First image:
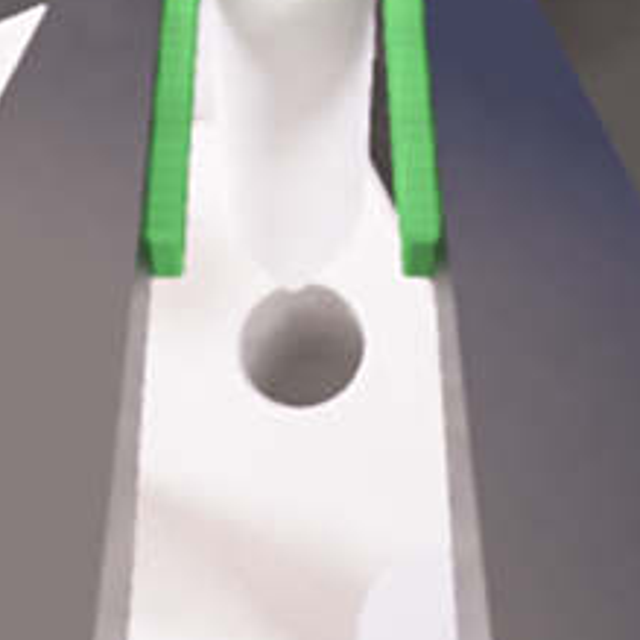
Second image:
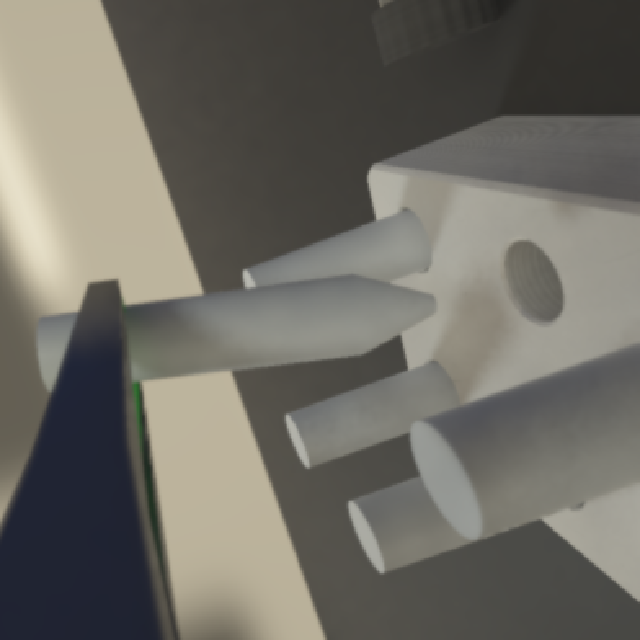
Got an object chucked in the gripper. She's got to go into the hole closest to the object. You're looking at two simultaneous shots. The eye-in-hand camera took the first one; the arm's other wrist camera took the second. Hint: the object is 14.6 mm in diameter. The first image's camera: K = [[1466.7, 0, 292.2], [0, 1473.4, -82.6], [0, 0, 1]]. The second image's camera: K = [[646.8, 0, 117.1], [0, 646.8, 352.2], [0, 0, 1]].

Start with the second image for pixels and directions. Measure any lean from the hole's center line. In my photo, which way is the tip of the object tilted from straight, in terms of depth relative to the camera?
Toward the camera
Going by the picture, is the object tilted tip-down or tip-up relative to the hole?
tip-down
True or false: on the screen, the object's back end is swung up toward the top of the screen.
True
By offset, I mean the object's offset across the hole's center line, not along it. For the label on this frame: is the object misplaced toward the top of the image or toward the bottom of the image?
Top
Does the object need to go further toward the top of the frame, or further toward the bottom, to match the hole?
Further toward the bottom
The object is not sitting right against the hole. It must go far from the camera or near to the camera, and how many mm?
Near to the camera, by 1 mm.
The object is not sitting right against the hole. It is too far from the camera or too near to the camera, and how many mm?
Too far from the camera, by 1 mm.
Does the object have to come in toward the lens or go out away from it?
in
